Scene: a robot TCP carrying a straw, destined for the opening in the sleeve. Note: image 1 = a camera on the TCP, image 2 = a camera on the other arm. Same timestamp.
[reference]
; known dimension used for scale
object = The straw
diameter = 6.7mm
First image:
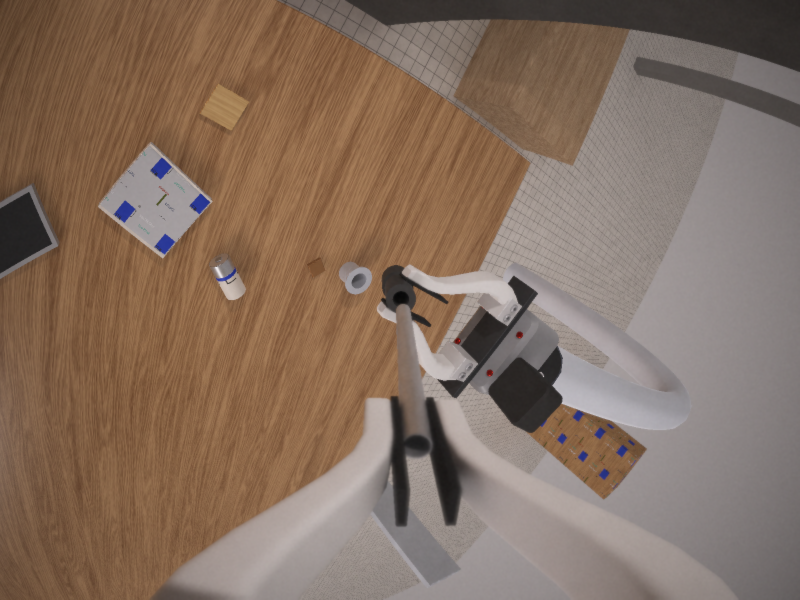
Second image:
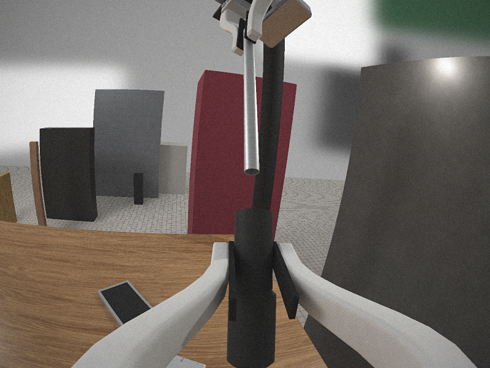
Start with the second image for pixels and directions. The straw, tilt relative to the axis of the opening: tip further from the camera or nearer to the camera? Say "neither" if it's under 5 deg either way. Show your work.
Tip at [251, 171]
50 mm back along its center line: [249, 89]
If it were straight, that would be at [252, 87]
The difference has a component of 1.1 px further from the camera
At about 1.26 px/mm, that's 1.1 / 1.26 = 0.9 mm
Its tail end leans asin(0.9 / 50) = 1° that way, so its tip points nearer to the camera
Answer: neither

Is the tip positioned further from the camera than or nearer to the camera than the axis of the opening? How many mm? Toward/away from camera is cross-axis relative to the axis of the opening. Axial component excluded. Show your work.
The second image: tip at [251, 171], opening at [253, 213]
The first image: tip at [403, 310], opening at [400, 299]
Let g be the gap along the axis, d the offset away from the second image's camera, and s the offset to the right in the second image
s ≈ -1.1 mm
In the second image it looks 18.1 mm out along the axis: 0.96 g - 0.26 d = 18.1
In the first image it looks 5.5 mm out along the axis: 0.22 g - 0.8 d - 0.56 s = 5.5
Solving: g = 18.6 mm, d = -1.0 mm
Answer: 1.0 mm nearer
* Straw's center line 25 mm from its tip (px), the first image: [404, 326]
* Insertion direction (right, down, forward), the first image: [-0.05, -0.22, 0.97]
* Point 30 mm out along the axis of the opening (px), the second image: [254, 150]
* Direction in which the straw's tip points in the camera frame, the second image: [0.01, 0.92, -0.39]
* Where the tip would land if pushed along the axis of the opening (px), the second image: [251, 212]
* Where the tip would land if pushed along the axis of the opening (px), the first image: [400, 302]

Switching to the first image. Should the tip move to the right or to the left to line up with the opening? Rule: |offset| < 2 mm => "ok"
ok

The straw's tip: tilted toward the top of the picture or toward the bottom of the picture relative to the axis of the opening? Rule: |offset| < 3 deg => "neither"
neither
